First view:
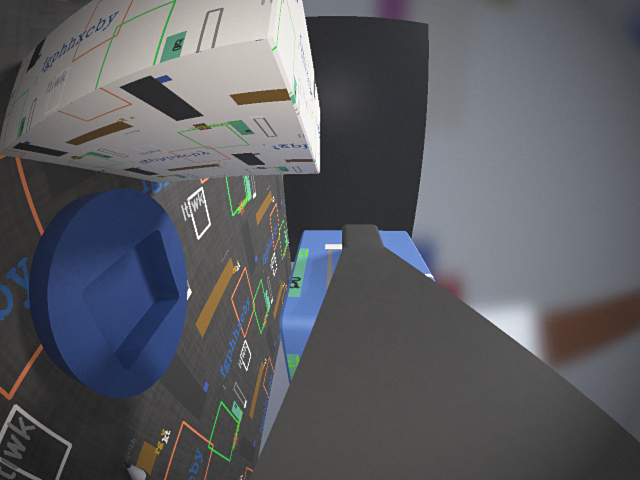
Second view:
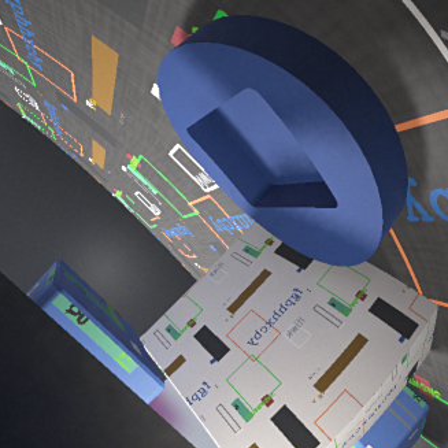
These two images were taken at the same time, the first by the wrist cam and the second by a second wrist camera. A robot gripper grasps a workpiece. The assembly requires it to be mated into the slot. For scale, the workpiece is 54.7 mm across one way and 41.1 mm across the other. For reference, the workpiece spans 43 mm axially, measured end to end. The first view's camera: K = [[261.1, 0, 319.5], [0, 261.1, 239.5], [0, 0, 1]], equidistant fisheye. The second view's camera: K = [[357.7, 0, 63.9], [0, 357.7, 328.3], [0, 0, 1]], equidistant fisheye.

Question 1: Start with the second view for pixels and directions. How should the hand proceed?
It's lined up and straight, so slide it straight in.
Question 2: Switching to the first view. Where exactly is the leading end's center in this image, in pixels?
[297, 311]
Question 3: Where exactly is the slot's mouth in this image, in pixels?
[140, 296]
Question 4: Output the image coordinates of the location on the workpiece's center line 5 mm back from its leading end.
[311, 311]
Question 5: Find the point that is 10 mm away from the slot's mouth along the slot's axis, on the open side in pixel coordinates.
[156, 298]
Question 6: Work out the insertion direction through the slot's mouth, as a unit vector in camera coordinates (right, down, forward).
[-1.00, -0.01, 0.06]
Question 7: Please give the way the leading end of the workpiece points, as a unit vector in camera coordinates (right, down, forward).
[-1.00, 0.00, 0.05]
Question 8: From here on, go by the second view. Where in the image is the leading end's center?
[105, 311]
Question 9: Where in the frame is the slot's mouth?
[253, 159]
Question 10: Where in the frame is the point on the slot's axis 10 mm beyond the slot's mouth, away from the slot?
[235, 178]
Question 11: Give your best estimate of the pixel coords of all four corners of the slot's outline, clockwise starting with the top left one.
[184, 130], [251, 84], [341, 208], [251, 207]
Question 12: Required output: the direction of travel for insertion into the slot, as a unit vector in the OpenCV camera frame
[0.69, -0.69, -0.22]
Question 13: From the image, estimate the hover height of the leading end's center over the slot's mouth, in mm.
71.6 mm
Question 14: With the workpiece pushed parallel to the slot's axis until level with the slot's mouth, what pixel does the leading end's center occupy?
[253, 160]
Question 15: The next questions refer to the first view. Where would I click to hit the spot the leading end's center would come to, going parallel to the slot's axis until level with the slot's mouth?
[140, 296]
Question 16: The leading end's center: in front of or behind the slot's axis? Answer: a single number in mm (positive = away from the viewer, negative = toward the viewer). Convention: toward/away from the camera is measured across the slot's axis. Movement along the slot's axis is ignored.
-0.1
